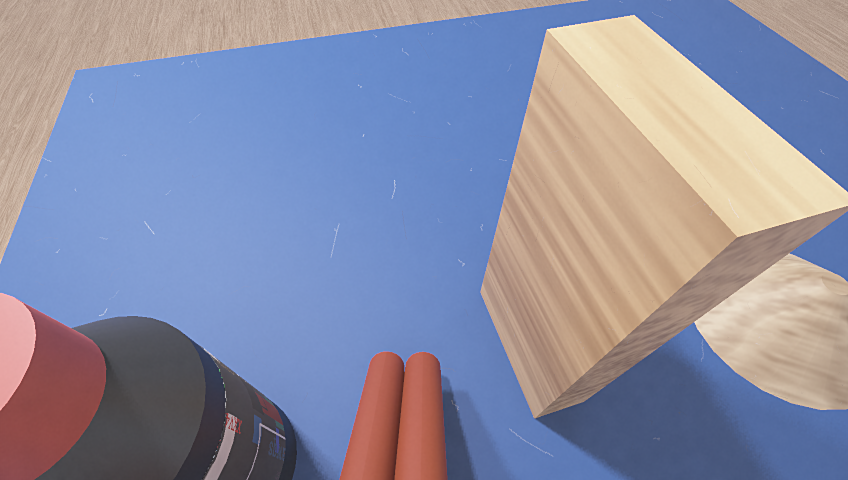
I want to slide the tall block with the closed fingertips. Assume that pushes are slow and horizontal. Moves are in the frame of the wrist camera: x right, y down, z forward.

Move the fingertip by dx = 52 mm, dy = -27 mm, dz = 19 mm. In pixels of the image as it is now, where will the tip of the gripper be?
[527, 297]

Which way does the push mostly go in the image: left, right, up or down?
right

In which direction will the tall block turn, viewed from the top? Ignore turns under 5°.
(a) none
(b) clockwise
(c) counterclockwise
b
